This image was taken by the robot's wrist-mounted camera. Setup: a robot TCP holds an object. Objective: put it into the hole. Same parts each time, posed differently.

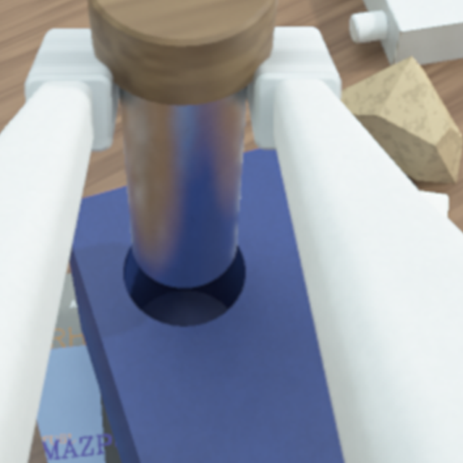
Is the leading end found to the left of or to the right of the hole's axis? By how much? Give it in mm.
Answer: 0.0 mm
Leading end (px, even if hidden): [184, 245]
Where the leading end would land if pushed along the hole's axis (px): [184, 270]

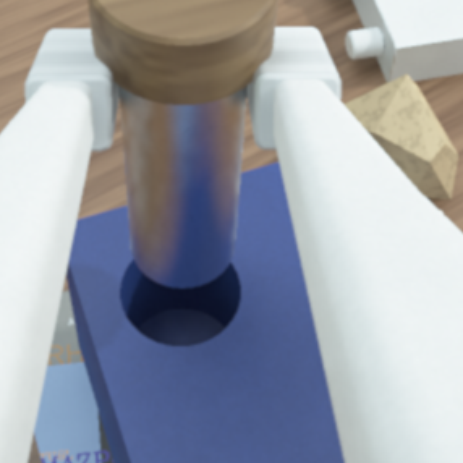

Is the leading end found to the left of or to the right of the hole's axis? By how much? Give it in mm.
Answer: 0.4 mm right
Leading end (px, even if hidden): [182, 246]
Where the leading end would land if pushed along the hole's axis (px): [183, 284]

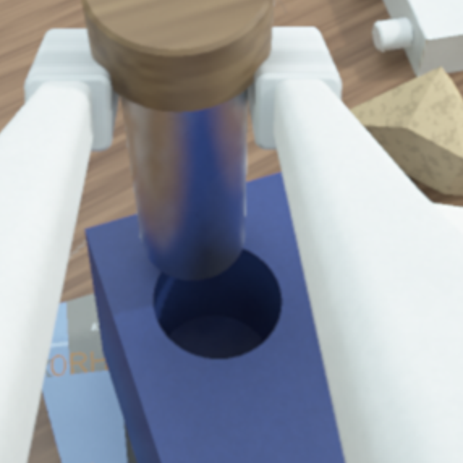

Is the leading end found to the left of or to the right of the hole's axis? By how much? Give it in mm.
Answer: 4.0 mm left
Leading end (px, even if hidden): [193, 237]
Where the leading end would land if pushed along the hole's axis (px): [193, 247]

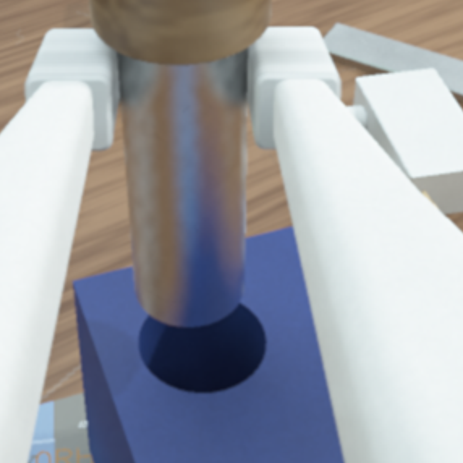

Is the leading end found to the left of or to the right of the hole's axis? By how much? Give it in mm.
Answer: 1.9 mm left
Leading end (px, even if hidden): [189, 291]
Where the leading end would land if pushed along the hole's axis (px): [190, 340]

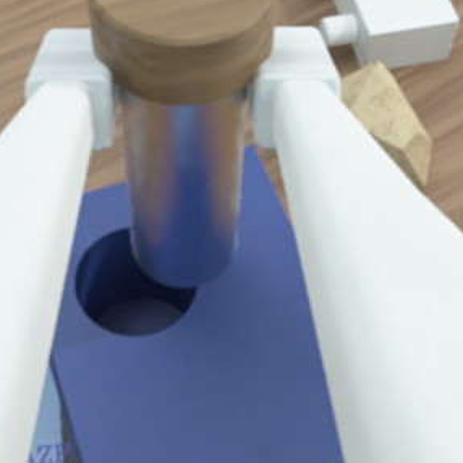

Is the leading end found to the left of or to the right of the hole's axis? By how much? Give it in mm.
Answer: 7.7 mm right
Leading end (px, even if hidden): [184, 245]
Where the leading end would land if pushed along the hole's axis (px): [184, 270]

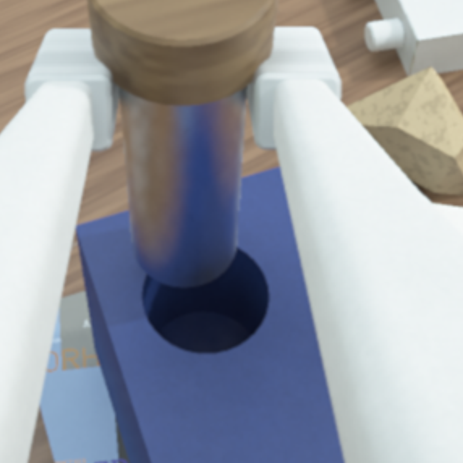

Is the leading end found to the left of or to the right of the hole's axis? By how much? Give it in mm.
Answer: 3.3 mm left
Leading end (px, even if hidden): [184, 245]
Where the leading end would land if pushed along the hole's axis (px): [184, 261]

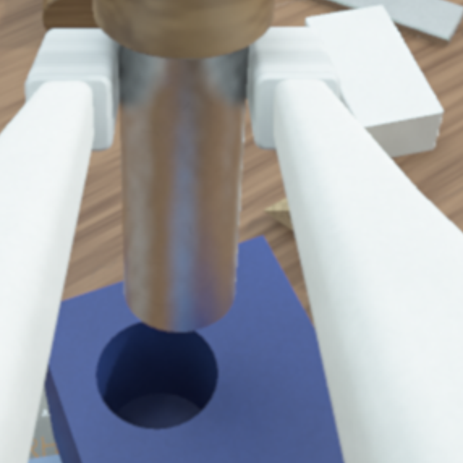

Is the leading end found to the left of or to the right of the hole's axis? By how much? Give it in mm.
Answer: 3.6 mm right
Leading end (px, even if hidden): [179, 297]
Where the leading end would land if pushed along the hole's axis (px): [179, 373]

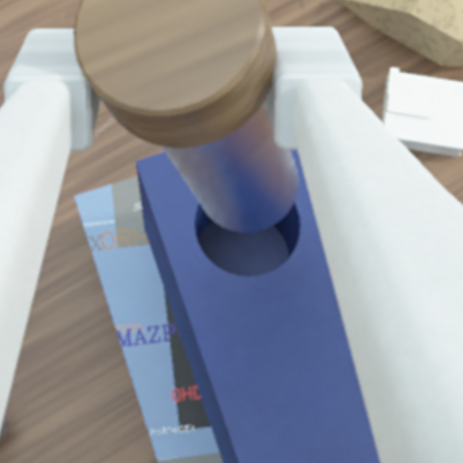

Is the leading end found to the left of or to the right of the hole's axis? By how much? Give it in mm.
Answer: 0.8 mm left
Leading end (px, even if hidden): [249, 185]
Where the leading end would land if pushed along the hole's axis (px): [240, 236]
